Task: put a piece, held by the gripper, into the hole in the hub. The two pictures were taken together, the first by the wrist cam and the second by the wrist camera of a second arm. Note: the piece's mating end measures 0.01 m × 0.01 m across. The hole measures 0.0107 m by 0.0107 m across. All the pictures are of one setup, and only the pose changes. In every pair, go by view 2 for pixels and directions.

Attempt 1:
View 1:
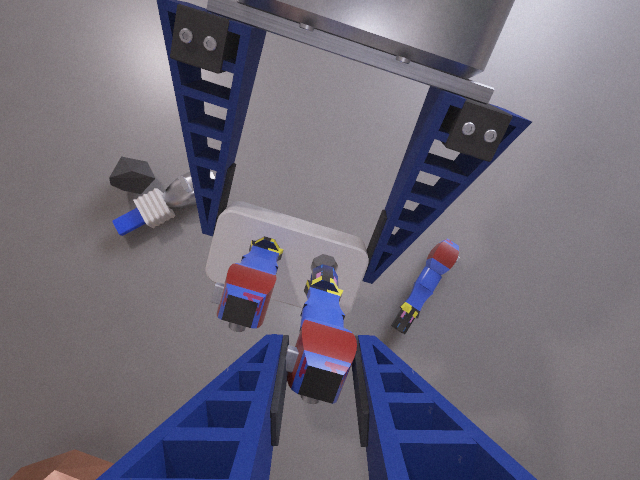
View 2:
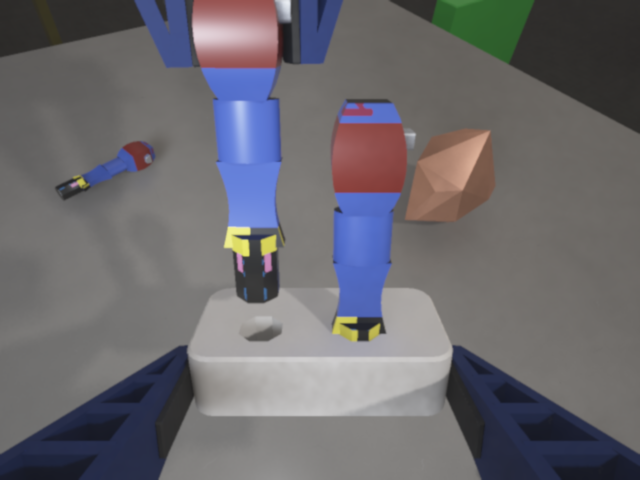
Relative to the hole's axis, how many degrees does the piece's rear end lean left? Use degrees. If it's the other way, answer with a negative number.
0
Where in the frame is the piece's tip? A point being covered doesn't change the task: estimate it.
(258, 292)
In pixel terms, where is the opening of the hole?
(261, 328)
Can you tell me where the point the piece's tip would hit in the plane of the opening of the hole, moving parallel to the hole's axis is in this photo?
(261, 328)

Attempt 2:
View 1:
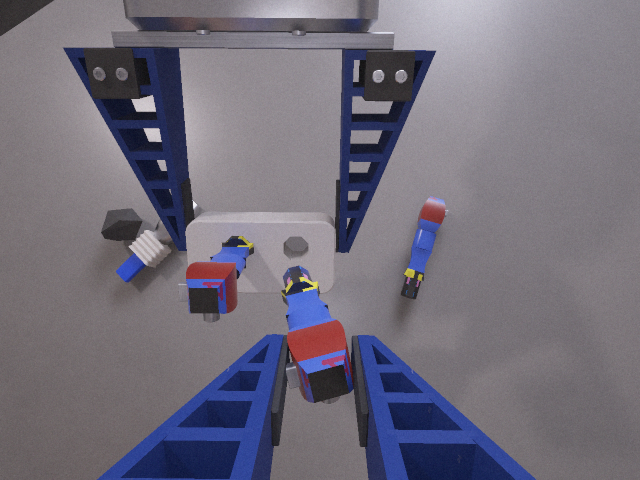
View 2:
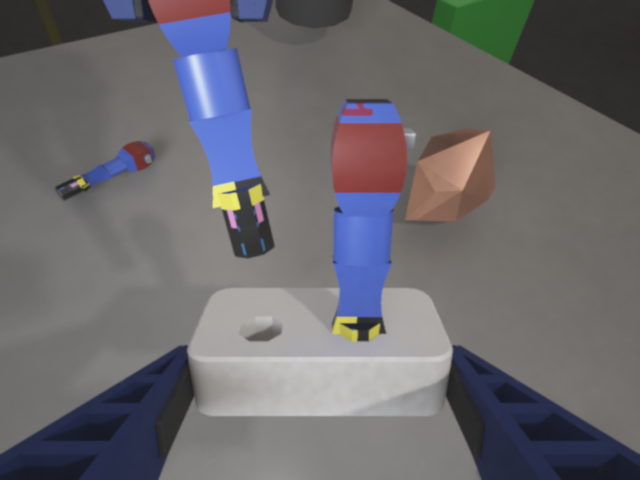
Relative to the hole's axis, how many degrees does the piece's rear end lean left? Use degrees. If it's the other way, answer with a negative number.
+10
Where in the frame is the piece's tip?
(254, 249)
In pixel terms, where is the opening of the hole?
(261, 328)
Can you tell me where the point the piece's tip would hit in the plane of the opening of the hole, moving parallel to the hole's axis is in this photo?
(259, 315)

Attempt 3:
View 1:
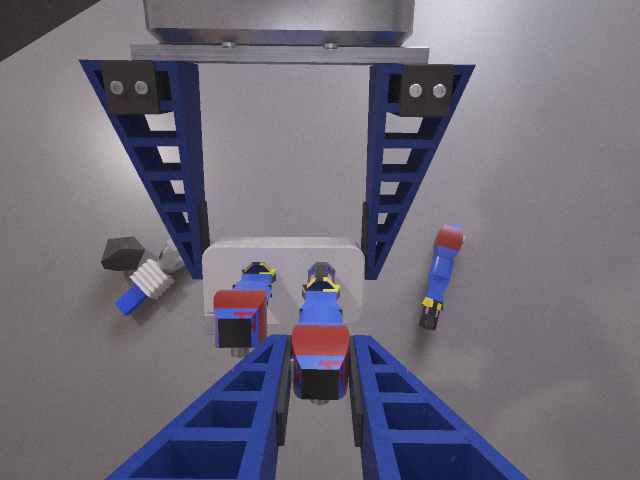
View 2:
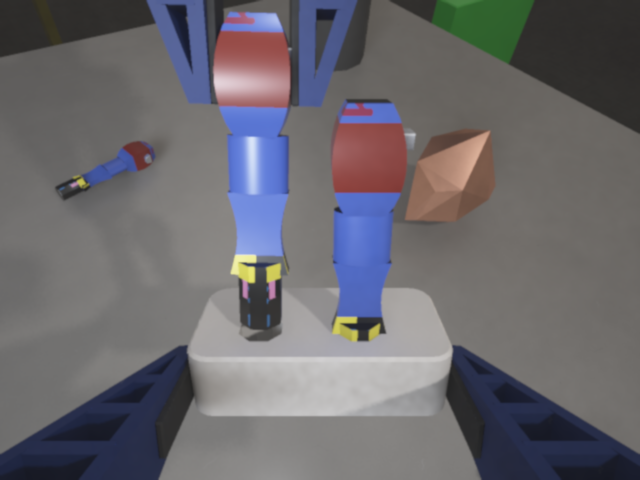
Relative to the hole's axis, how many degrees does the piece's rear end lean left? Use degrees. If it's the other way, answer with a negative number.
-2
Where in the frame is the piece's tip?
(261, 320)
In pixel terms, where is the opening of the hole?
(261, 328)
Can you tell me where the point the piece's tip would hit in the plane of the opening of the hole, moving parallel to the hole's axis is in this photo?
(262, 329)

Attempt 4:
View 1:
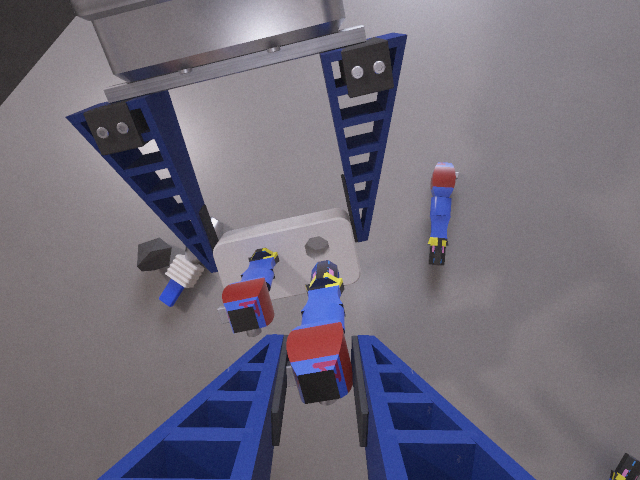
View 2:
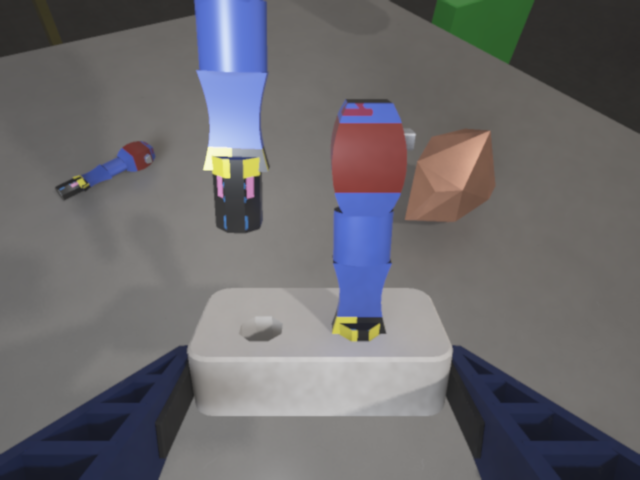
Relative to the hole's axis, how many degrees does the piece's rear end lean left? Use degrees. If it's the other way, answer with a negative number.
-2
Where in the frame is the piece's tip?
(239, 225)
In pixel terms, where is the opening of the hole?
(261, 328)
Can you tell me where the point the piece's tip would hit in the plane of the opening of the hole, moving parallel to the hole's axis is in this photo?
(248, 327)

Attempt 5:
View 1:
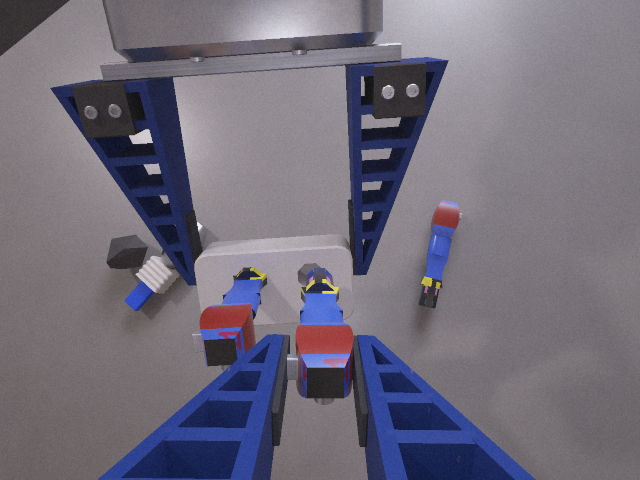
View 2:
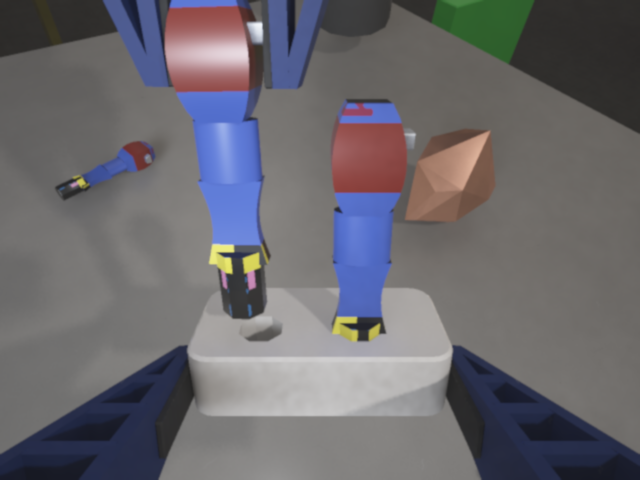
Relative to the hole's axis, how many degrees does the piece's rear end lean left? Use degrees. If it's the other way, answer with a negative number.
+1
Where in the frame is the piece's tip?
(245, 307)
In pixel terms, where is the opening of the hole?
(261, 328)
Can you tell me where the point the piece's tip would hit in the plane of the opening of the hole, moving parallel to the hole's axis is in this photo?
(247, 330)
